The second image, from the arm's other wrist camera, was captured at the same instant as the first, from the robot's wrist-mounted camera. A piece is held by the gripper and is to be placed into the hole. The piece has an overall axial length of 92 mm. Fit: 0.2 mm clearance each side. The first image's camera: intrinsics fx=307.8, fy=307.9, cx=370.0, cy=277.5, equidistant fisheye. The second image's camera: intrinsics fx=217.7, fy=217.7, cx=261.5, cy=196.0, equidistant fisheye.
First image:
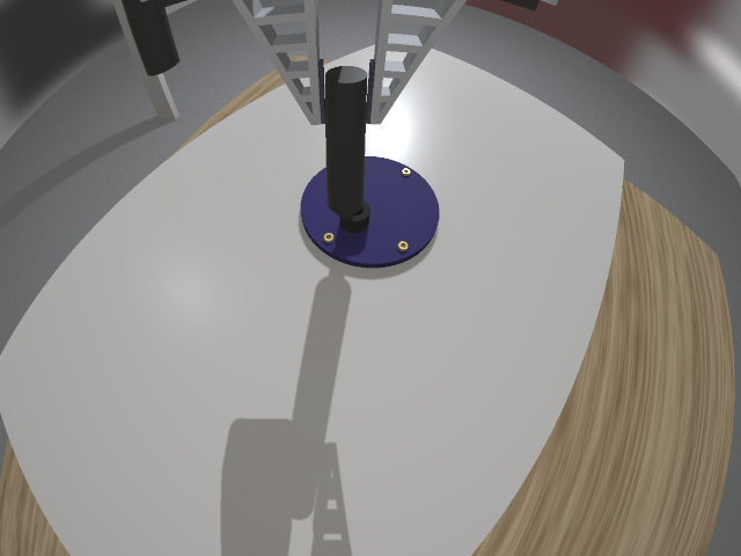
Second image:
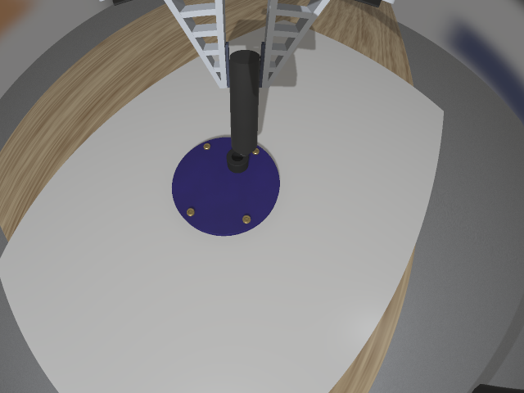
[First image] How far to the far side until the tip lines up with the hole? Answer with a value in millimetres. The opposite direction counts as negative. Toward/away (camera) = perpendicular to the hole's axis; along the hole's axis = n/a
+4
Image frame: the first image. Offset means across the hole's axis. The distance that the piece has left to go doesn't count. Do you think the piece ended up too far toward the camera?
Yes
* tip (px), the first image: [345, 213]
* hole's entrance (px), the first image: [354, 209]
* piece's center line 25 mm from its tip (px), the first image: [345, 185]
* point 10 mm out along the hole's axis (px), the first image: [355, 199]
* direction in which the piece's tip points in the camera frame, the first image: [-0.06, 0.43, 0.90]
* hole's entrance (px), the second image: [237, 156]
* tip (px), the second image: [244, 151]
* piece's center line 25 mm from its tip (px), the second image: [244, 133]
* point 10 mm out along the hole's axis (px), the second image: [237, 149]
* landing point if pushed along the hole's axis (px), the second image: [244, 152]
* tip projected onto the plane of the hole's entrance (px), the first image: [345, 214]
